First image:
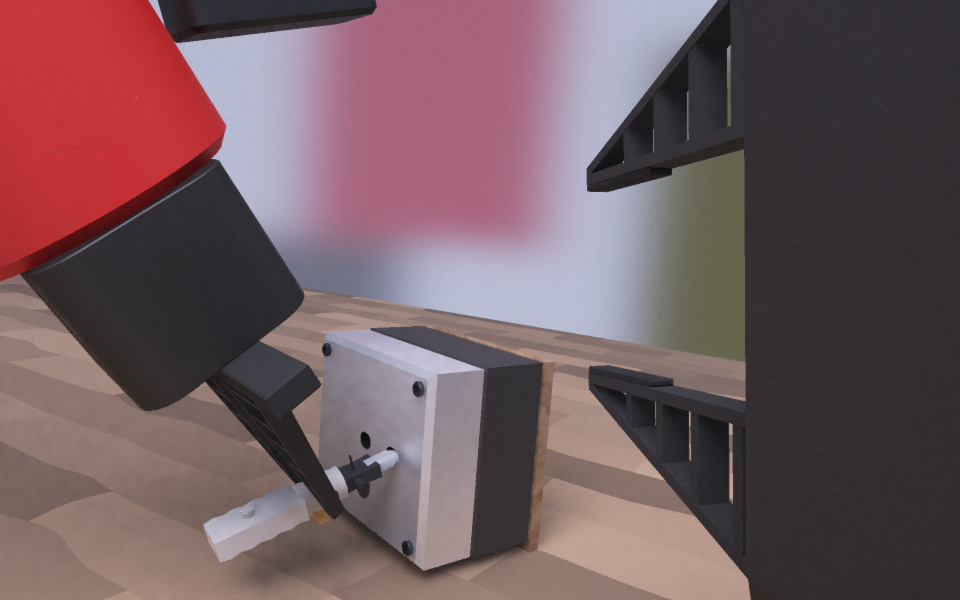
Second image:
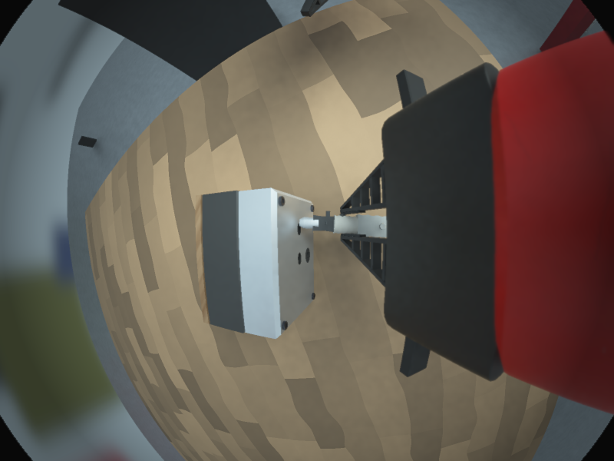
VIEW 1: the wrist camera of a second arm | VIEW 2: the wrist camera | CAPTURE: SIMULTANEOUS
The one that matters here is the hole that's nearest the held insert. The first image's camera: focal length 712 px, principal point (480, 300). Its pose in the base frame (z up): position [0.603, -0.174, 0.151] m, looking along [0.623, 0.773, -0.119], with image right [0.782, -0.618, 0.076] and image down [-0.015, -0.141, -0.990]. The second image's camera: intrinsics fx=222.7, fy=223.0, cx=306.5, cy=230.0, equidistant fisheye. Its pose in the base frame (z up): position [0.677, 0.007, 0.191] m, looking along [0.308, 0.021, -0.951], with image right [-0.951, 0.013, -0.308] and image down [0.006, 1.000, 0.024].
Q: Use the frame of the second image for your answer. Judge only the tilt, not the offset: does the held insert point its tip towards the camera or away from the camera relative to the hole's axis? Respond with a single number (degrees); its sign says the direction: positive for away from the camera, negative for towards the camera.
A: -18

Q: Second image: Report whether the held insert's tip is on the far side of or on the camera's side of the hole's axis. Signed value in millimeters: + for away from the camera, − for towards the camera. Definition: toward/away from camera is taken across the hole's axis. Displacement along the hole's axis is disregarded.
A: -2

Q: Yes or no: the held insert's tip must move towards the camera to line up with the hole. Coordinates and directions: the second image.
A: No

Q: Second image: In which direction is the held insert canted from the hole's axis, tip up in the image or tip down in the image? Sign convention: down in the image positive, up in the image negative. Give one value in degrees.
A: -4

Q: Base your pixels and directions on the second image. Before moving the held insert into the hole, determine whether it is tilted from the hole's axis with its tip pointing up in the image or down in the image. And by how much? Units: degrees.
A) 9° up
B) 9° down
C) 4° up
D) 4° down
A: C
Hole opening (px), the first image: (391, 456)
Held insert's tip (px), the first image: (395, 455)
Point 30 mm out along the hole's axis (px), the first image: (302, 471)
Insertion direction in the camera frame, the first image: [0.78, -0.01, 0.62]
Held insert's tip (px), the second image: (299, 222)
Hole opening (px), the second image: (299, 229)
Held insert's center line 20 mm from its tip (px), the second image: (335, 224)
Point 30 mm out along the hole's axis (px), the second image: (352, 228)
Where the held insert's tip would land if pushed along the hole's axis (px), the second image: (298, 222)
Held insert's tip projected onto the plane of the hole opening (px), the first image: (398, 454)
